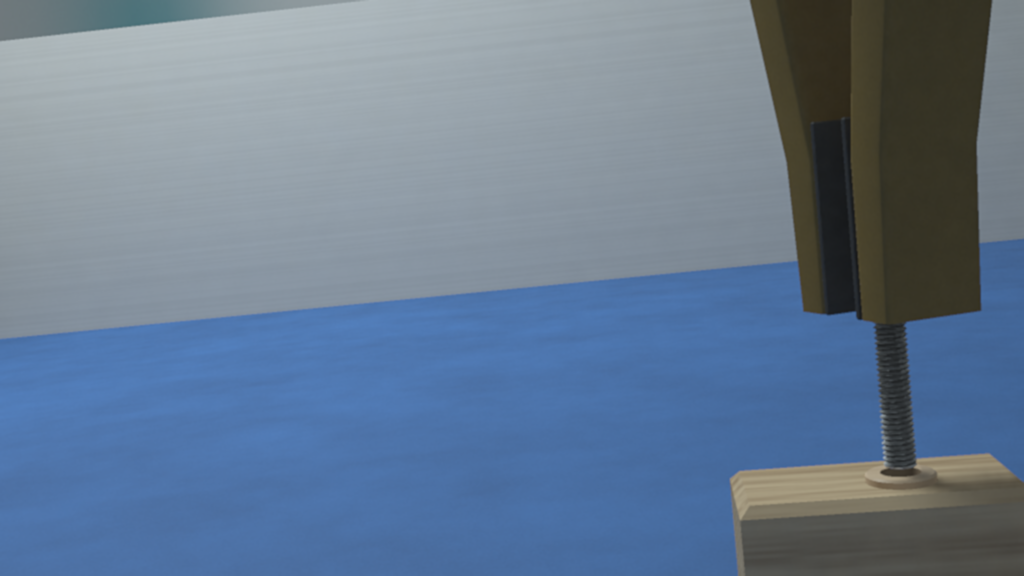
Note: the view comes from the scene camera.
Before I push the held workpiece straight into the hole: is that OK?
Yes. It's lined up and straight, so slide it straight in.
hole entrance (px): (900, 471)
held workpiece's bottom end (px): (900, 465)
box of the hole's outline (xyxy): [879, 466, 921, 477]
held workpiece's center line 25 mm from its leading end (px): (890, 331)
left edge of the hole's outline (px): (879, 472)
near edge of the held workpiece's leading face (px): (900, 469)
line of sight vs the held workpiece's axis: 76°
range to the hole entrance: 23.3 cm
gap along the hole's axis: 1.1 mm
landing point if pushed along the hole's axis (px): (900, 471)
